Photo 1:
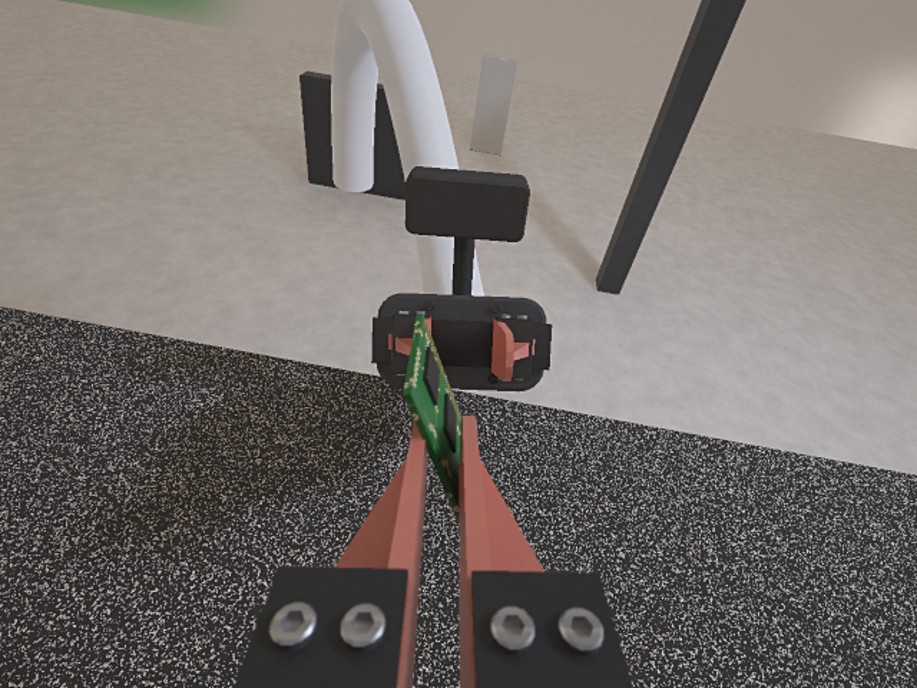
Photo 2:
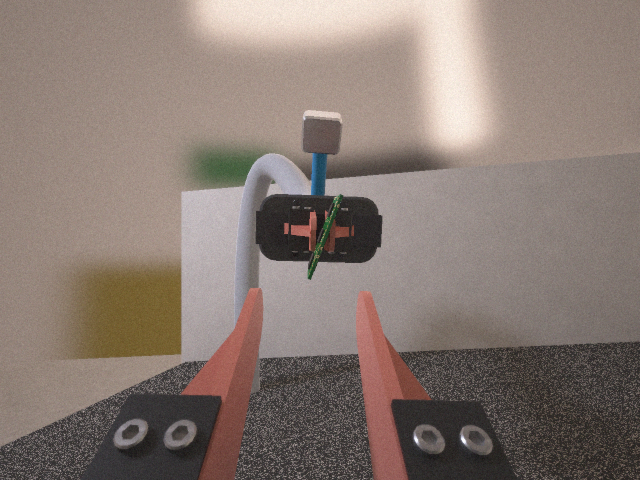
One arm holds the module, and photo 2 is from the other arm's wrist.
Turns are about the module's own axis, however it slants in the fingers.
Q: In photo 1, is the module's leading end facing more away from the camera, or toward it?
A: away

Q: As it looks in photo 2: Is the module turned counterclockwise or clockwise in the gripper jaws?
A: clockwise
